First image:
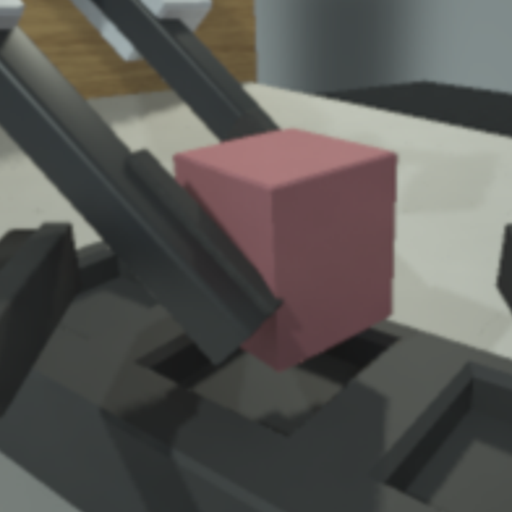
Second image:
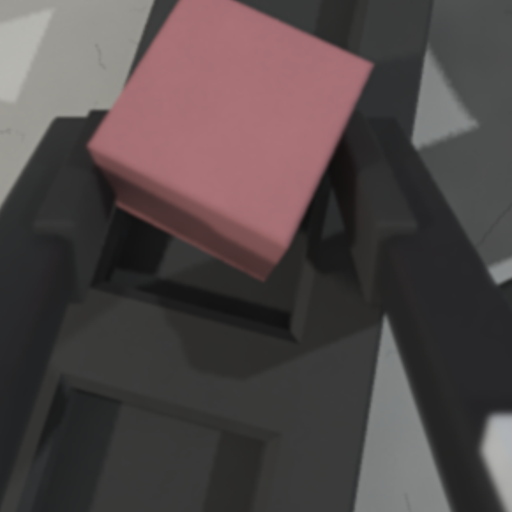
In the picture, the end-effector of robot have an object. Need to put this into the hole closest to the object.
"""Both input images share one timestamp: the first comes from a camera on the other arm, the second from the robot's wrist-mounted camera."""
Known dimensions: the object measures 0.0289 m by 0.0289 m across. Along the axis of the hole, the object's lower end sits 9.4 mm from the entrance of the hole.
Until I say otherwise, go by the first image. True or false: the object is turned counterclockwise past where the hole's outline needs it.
False
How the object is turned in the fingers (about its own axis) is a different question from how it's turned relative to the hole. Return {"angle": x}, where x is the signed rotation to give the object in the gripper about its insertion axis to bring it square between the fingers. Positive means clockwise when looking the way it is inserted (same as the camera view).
{"angle": -26.8}
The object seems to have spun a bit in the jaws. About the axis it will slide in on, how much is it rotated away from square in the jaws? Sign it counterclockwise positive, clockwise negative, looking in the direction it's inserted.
-26.8°
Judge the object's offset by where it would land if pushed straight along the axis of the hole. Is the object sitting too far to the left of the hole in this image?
No
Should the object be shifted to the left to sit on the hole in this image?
Yes
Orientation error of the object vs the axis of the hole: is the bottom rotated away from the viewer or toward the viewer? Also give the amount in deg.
away, 1.0 degrees
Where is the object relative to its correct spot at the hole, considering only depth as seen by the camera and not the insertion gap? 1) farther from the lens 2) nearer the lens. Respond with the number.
2
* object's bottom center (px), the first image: (289, 315)
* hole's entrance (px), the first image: (270, 349)
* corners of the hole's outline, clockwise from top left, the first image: (146, 360), (259, 295), (389, 339), (286, 427)
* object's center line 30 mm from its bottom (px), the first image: (284, 170)
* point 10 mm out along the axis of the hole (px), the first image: (269, 306)
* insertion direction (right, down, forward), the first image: [0.02, 0.93, 0.36]
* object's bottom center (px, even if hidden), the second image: (226, 173)
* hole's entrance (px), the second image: (220, 211)
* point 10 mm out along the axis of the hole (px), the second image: (221, 198)
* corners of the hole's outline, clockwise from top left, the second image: (158, 107), (329, 149), (291, 330), (102, 279)
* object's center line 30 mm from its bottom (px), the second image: (234, 111)
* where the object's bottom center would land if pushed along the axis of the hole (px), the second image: (226, 187)
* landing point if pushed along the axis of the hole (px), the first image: (290, 356)
